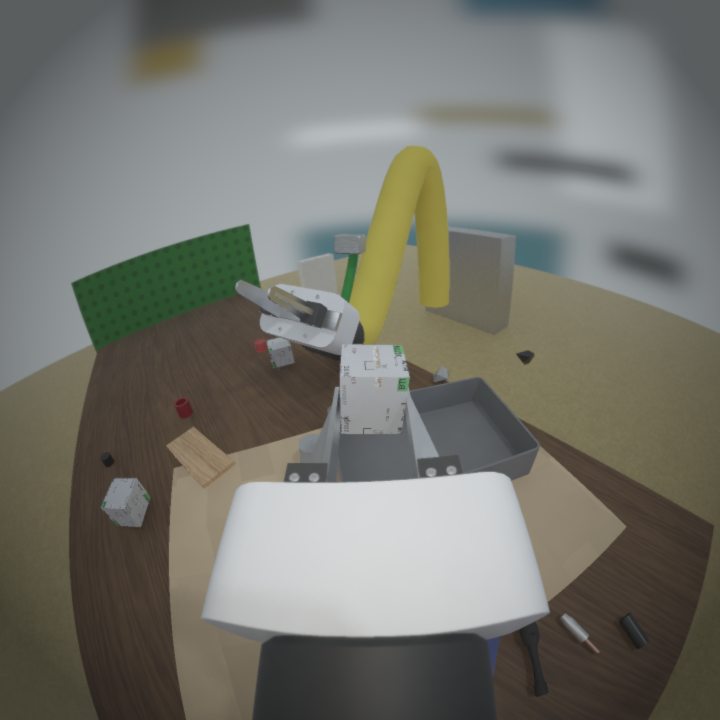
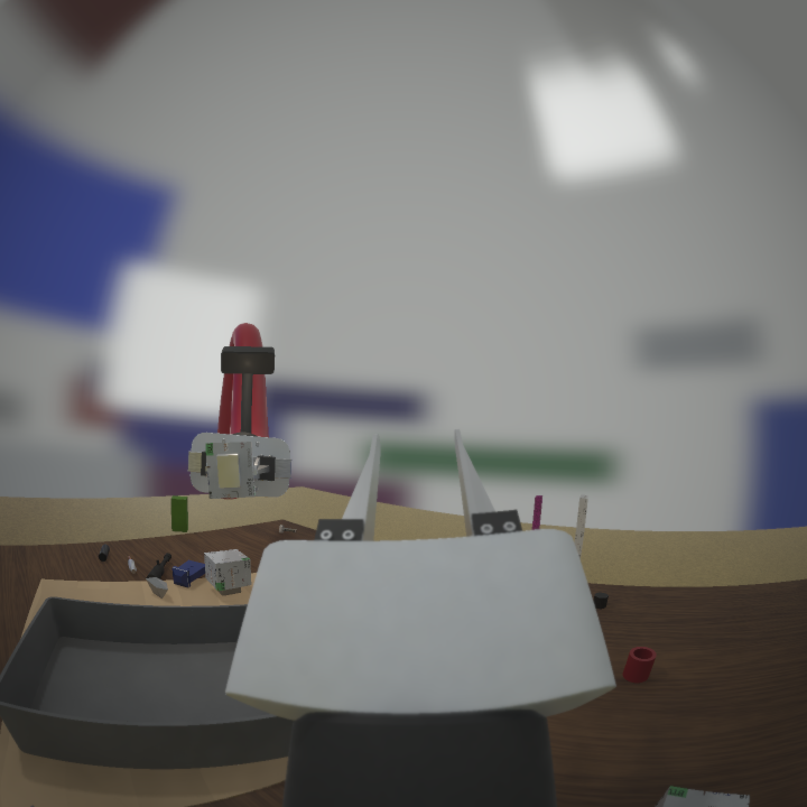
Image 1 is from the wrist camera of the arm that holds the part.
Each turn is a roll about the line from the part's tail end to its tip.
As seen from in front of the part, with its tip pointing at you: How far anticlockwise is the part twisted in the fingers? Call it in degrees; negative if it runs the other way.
+6
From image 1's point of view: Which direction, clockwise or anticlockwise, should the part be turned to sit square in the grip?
Anticlockwise
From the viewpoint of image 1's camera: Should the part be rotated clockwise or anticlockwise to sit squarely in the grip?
Anticlockwise
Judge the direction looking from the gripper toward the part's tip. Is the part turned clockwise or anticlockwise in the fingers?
Clockwise
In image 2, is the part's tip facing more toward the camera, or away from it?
Toward
